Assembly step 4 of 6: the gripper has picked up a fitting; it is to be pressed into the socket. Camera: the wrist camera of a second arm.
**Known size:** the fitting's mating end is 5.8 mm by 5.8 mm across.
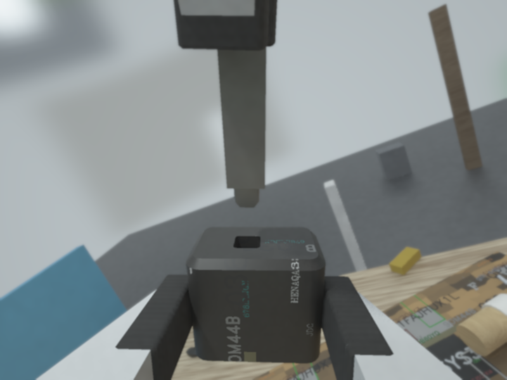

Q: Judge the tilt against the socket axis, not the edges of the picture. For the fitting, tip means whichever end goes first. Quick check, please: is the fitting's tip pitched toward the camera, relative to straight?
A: No

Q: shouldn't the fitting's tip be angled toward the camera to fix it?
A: yes
